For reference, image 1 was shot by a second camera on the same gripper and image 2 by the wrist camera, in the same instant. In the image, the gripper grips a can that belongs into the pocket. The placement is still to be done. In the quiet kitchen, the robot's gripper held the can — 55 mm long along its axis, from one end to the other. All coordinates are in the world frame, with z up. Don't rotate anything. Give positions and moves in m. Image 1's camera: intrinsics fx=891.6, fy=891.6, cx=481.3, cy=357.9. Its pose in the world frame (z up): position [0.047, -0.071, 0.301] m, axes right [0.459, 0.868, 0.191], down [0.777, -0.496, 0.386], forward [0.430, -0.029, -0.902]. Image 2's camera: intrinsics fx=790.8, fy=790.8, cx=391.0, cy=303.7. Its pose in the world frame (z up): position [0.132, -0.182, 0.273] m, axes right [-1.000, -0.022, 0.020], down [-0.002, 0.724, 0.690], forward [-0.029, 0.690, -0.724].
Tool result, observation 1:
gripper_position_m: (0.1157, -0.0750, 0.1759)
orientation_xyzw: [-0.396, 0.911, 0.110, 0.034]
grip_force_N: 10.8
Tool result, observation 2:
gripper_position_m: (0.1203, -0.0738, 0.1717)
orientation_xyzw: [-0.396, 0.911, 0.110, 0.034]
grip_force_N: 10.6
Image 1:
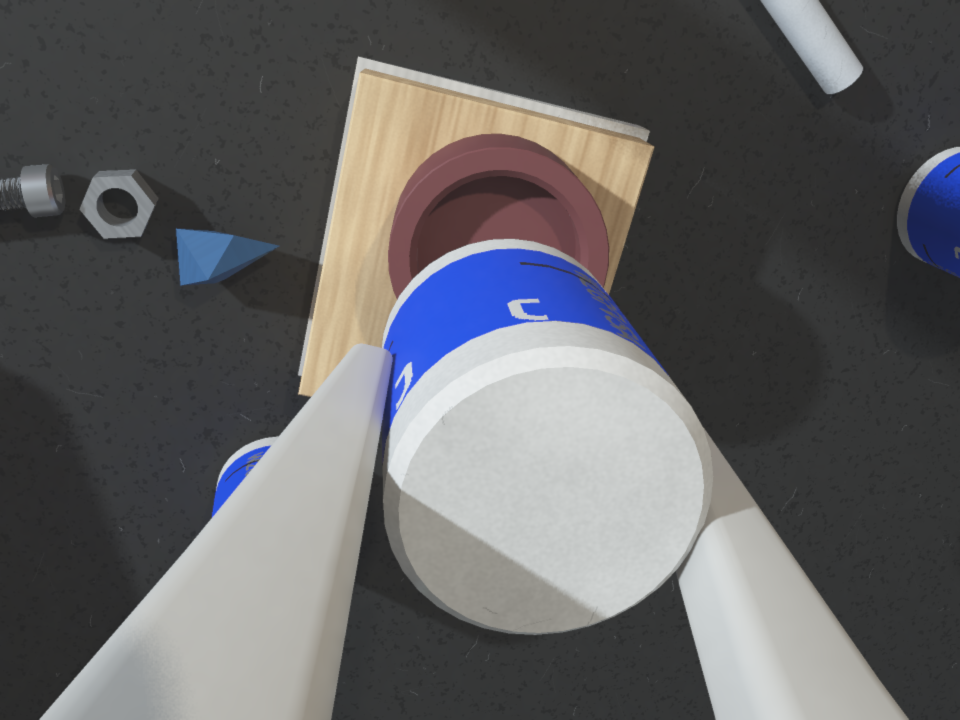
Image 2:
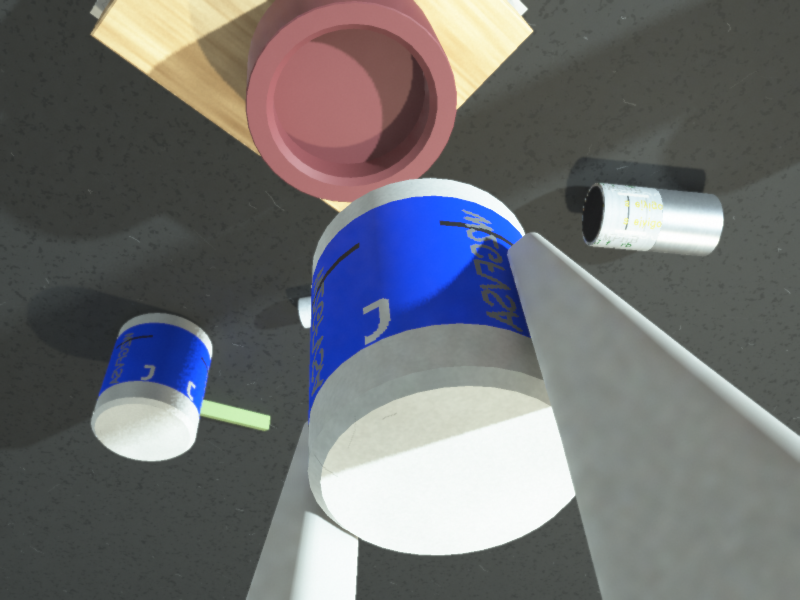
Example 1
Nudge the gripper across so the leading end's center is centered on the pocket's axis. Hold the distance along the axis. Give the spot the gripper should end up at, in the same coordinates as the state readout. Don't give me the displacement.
(0.1273, -0.0715, 0.1727)
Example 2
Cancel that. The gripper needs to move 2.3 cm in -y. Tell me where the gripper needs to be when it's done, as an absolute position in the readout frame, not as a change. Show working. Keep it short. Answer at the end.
Now at (0.1203, -0.0738, 0.1717)
Move by (0.0000, -0.0230, 0.0000)
x: 0.1203 + 0.0000 = 0.1203
y: -0.0738 - 0.0230 = -0.0968
z: 0.1717 + 0.0000 = 0.1717
=> (0.1203, -0.0968, 0.1717)
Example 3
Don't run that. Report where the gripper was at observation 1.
(0.1157, -0.0750, 0.1759)
